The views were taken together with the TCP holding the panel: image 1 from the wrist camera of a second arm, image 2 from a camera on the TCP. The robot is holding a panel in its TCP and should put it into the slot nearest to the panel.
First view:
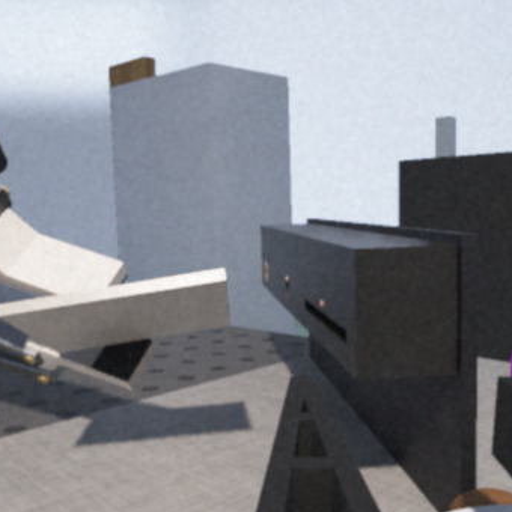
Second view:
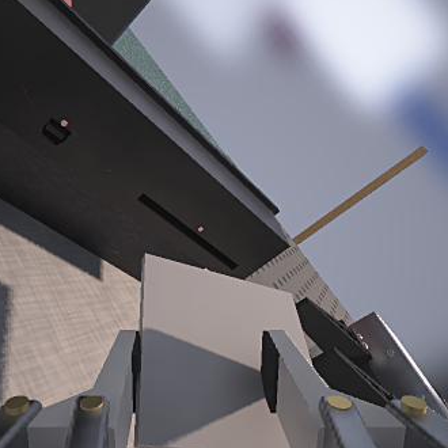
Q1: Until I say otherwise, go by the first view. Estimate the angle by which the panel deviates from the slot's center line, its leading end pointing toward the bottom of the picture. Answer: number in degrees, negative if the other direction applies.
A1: -6

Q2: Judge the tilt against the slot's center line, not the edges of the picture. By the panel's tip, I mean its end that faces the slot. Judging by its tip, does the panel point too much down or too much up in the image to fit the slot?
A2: up

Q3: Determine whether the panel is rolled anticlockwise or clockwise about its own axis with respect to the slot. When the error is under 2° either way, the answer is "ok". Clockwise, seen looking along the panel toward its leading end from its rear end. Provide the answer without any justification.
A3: anticlockwise

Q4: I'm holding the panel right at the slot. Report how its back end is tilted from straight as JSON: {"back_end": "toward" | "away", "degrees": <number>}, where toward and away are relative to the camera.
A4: {"back_end": "away", "degrees": 3}

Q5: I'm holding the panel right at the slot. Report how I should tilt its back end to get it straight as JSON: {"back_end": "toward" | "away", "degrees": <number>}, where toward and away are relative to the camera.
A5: {"back_end": "toward", "degrees": 3}

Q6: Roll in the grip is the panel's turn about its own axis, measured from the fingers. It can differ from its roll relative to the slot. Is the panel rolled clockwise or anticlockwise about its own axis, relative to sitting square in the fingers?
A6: clockwise

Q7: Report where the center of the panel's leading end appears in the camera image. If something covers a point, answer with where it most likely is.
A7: [227, 300]

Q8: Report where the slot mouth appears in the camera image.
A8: [322, 318]

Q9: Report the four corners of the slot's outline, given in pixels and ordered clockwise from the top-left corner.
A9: [304, 298], [346, 330], [346, 345], [304, 309]

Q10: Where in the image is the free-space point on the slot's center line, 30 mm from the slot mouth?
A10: [231, 322]

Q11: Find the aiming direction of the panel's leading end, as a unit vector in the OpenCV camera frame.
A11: [0.99, -0.16, 0.02]

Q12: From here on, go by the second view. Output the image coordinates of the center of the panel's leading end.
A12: [220, 276]

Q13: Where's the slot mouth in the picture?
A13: [192, 235]

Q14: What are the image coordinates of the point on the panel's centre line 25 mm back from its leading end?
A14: [228, 334]

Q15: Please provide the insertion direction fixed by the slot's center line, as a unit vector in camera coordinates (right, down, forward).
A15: [-0.13, -0.65, 0.75]

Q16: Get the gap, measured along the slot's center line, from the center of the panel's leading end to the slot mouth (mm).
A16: 30.8 mm

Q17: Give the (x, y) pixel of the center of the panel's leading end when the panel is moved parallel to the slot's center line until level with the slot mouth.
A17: [205, 226]

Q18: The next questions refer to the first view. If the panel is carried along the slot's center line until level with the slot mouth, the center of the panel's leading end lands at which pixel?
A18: [322, 296]
